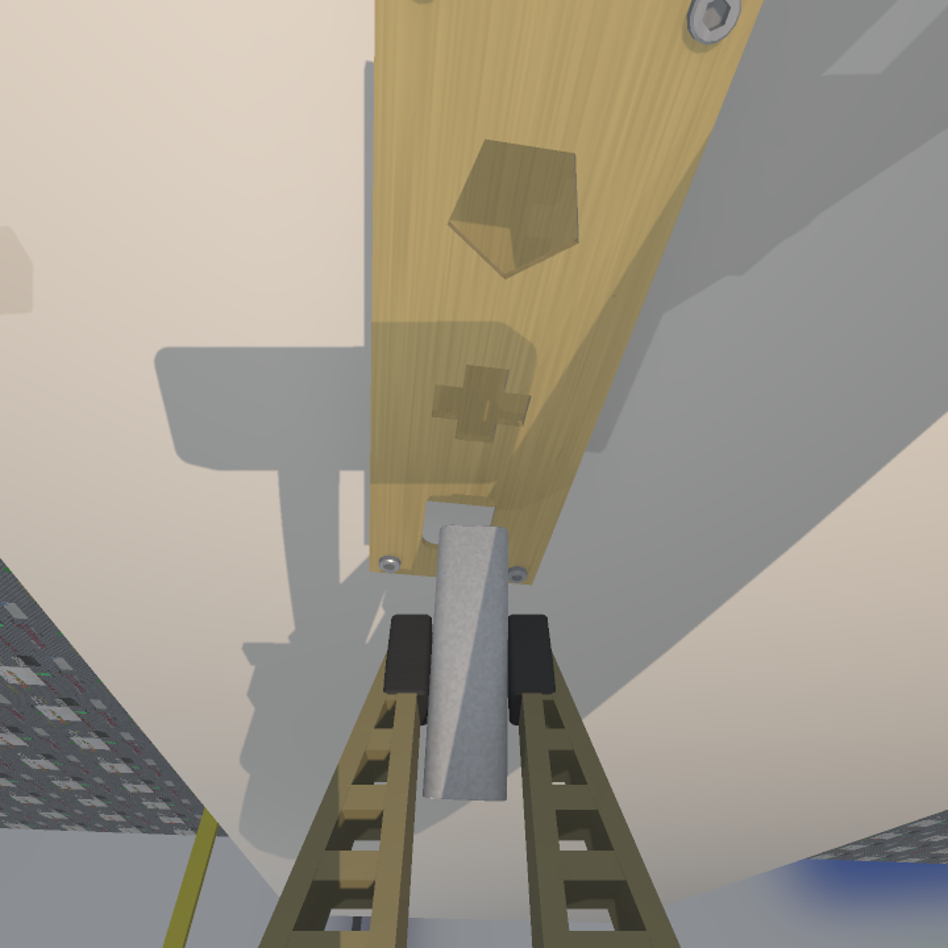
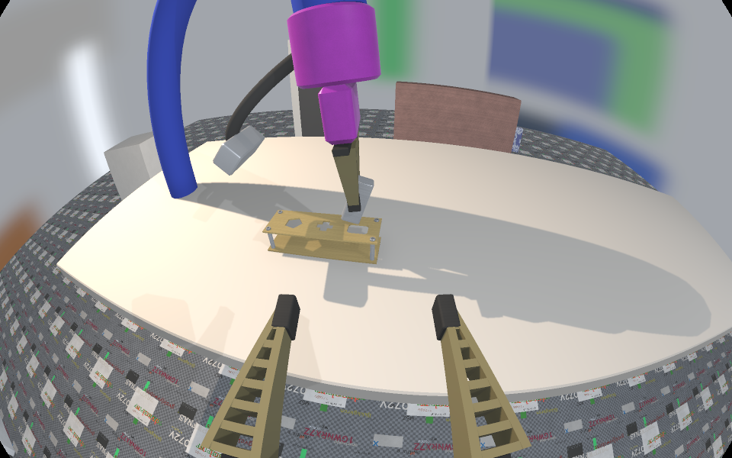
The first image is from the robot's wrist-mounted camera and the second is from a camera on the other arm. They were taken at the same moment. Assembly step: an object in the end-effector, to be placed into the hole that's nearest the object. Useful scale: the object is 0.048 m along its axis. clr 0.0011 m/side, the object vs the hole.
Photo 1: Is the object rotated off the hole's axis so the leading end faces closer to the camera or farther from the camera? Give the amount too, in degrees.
closer, 18°
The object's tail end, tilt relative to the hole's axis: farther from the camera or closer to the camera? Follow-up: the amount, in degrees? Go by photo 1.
farther, 18°
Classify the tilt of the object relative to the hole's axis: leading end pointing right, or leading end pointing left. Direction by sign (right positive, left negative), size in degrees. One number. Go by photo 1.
1
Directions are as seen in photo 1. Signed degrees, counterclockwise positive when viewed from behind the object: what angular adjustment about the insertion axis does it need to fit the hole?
-8
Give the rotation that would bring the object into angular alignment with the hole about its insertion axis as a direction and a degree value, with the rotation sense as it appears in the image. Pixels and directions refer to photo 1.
clockwise 8 deg
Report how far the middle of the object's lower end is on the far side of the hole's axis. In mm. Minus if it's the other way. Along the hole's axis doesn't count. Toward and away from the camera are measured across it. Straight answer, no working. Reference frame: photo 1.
-8.0
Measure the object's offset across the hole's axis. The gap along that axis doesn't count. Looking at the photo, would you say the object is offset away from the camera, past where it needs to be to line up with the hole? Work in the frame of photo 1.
No
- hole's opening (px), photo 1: (457, 524)
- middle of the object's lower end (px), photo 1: (473, 541)
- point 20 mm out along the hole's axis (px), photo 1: (455, 596)
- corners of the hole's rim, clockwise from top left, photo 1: (427, 491), (499, 498), (484, 554), (420, 548)
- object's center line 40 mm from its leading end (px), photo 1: (467, 743)
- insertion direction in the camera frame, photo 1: [0.01, -0.71, 0.70]
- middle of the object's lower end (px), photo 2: (350, 218)
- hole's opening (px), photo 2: (357, 228)
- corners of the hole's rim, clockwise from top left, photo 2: (349, 223), (369, 225), (366, 234), (346, 232)
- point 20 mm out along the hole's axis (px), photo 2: (357, 213)
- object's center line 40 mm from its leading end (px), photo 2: (361, 187)
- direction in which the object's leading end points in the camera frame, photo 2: [-0.31, 0.74, 0.60]
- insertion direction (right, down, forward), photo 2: [0.00, 0.80, 0.60]
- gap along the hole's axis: 11.1 mm
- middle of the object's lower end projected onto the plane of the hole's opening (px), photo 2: (350, 226)
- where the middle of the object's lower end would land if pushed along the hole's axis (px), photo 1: (474, 503)
